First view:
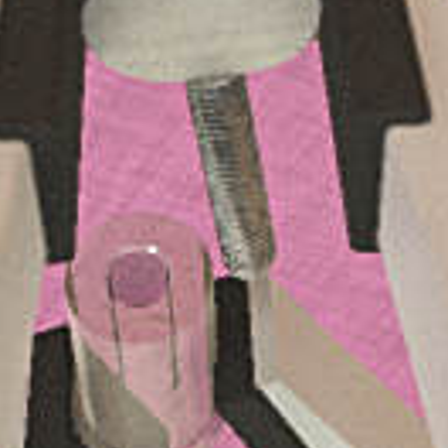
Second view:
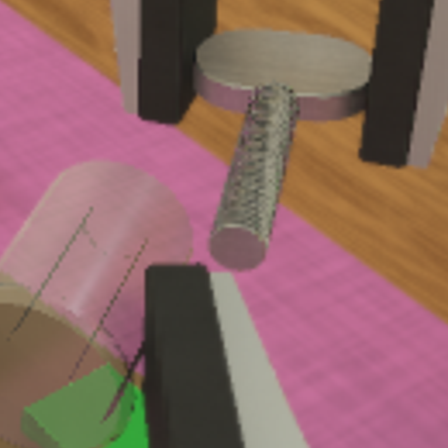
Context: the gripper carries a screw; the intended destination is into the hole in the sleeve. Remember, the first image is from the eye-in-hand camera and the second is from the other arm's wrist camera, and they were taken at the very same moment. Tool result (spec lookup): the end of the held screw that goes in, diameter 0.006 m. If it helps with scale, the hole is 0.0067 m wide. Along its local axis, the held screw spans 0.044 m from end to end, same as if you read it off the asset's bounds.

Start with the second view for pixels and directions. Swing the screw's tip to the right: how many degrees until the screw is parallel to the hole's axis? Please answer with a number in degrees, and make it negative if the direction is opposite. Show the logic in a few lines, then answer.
Tip at [236, 249]
30 mm back along its center line: [276, 99]
If it were straight, that would be at [304, 101]
The difference has a component of 25.9 px to the left
At about 8.65 px/mm, that's 25.9 / 8.65 = 3.0 mm
Its back end leans asin(3.0 / 30) = 6° that way, so its tip points to the right
So: -6
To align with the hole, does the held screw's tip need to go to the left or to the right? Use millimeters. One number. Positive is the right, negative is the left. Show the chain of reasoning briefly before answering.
Tip at [236, 249], hole at [117, 227]
Gap along the axis ≈ 1.6 mm
Pushed straight in, it lands at [232, 258]
Its miss has a component of 116.5 px to the right
Scale that way ≈ 10.09 px/mm
Offset = 116.5 / 10.09 = 11.5 mm
So: -11.5
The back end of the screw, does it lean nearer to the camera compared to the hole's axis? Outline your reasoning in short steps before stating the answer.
Tip at [236, 249]
30 mm back along its center line: [276, 99]
If it were straight, that would be at [304, 101]
The difference has a component of 10.5 px further from the camera
At about 7.29 px/mm, that's 10.5 / 7.29 = 1.4 mm
Its back end leans asin(1.4 / 30) = 3° that way, so its tip points nearer to the camera
So: No
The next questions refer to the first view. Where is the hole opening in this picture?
[138, 274]
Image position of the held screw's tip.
[249, 255]
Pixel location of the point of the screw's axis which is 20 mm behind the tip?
[224, 128]
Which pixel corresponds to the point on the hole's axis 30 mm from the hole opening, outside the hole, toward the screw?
[118, 79]
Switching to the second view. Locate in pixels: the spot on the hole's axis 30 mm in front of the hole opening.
[201, 84]
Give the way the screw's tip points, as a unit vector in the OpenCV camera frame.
[-0.30, 0.55, -0.78]
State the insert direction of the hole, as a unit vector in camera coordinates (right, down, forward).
[-0.41, 0.54, -0.74]
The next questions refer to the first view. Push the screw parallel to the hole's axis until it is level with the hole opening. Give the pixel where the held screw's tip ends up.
[250, 264]
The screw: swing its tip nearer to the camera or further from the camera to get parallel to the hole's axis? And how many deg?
1° further
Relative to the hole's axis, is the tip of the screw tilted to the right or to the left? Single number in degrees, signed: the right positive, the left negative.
6
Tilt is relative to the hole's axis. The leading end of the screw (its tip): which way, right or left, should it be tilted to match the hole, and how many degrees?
Left, 6°
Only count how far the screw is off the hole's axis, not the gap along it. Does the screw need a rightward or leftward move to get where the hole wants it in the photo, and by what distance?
Leftward, 12.0 mm
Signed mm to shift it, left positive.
12.0 mm
